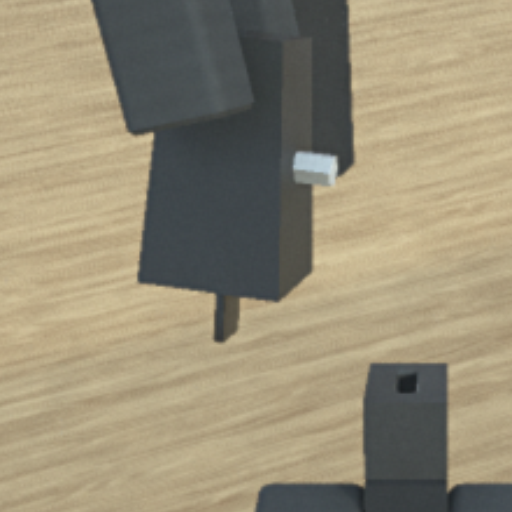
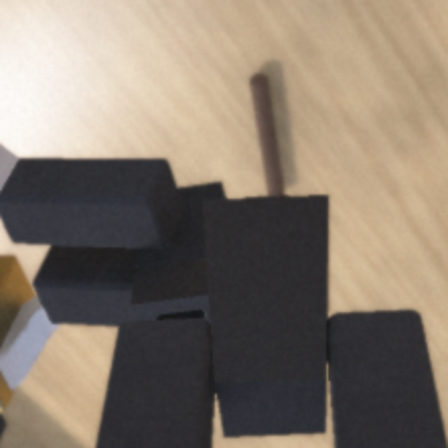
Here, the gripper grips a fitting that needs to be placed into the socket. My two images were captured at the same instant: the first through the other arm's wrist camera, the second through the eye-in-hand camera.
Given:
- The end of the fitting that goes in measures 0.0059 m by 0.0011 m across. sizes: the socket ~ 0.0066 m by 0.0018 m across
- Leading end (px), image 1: [226, 335]
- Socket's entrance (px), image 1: [407, 381]
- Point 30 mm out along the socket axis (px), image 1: [404, 45]
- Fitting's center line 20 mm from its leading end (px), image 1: [236, 143]
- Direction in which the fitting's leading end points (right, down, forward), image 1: [-0.11, 0.94, 0.33]
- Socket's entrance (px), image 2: [181, 317]
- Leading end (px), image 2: [267, 198]
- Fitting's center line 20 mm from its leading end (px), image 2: [270, 329]
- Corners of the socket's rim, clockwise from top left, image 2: [156, 316], [203, 310], [206, 318], [159, 325]
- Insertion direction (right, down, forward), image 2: [-0.02, -0.71, 0.71]
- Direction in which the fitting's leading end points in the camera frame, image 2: [-0.02, -0.78, 0.63]
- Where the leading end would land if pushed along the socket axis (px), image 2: [267, 197]
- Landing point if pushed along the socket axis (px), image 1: [226, 337]
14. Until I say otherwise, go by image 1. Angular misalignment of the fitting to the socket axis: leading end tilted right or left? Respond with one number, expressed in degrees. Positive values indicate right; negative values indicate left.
-6
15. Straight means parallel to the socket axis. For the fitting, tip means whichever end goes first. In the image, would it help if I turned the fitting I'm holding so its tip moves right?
Yes
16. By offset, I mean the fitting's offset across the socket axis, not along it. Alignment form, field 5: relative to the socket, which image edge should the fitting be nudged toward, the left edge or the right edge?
Right edge
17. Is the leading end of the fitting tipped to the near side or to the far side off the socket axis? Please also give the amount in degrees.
Far side, 1°
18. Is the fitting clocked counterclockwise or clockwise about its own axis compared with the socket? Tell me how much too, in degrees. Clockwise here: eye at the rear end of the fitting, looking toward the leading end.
Clockwise, 8°
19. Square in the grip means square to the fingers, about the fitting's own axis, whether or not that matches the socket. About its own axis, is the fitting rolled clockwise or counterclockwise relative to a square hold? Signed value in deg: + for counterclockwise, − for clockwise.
0
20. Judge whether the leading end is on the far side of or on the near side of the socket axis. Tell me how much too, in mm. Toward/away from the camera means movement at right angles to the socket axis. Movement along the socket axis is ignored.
Far side, 17.8 mm
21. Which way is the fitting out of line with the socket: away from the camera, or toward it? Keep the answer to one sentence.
It is out of line away from the camera.
